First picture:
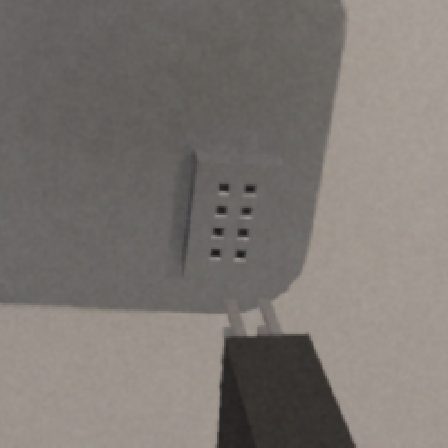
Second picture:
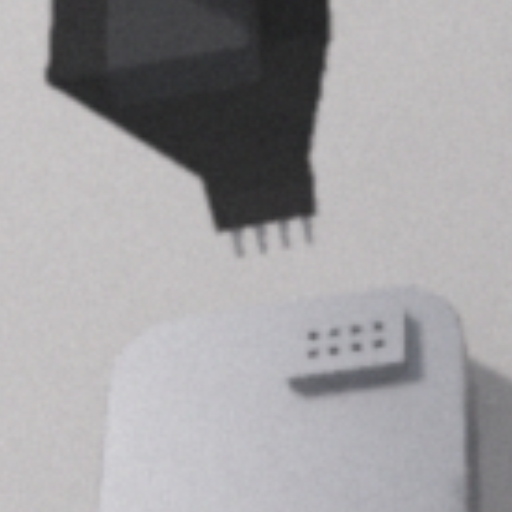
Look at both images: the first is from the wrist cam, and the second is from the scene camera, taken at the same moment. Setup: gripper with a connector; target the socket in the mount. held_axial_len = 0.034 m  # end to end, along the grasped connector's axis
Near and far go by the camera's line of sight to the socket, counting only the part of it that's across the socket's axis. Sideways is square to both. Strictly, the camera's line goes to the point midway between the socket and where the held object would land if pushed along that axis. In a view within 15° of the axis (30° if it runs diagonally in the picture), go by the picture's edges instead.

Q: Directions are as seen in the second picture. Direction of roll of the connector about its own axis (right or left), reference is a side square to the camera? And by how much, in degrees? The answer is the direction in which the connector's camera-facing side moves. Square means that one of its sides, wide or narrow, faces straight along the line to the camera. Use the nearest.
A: 9 deg left

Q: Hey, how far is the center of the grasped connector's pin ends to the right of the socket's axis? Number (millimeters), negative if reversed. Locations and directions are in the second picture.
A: -6.0

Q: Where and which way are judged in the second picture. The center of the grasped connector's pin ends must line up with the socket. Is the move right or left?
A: right

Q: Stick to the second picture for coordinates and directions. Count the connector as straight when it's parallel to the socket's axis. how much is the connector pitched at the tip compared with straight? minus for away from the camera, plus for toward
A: +3°

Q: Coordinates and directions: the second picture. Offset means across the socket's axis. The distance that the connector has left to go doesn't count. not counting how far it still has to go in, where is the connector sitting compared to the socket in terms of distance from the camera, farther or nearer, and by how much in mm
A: nearer, 3.0 mm

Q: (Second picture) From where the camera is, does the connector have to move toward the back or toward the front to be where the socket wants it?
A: back

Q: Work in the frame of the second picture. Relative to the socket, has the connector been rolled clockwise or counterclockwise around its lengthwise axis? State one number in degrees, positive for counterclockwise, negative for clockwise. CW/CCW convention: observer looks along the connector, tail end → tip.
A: 3

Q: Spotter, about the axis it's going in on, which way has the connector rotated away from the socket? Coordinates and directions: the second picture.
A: Counterclockwise
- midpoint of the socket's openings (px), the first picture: (232, 222)
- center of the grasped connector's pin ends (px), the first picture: (243, 343)
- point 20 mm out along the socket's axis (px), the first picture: (259, 319)
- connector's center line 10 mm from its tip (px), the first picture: (267, 418)
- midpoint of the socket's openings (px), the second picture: (345, 339)
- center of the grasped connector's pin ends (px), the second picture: (275, 240)
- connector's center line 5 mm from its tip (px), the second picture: (269, 217)
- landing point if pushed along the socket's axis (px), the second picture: (312, 366)
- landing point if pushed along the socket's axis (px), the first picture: (205, 188)

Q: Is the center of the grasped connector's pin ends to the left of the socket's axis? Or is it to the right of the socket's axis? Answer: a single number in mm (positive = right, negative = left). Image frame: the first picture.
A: -2.4

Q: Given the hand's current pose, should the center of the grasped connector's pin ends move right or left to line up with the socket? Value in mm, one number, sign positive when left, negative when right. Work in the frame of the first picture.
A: -2.4
